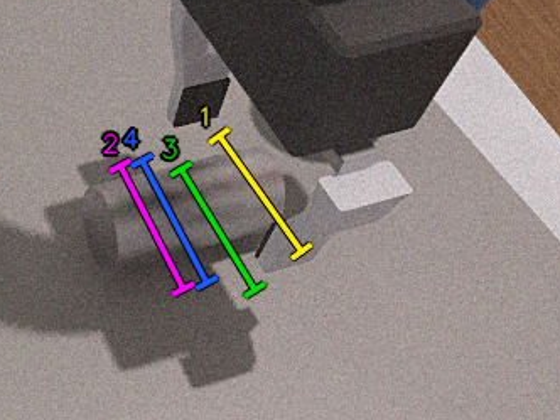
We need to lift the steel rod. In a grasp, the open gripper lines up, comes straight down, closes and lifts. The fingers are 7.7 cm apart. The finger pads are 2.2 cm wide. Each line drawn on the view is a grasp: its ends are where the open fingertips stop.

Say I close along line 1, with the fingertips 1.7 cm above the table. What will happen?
It swings in the fingers, since they grip too far from its center of mass.
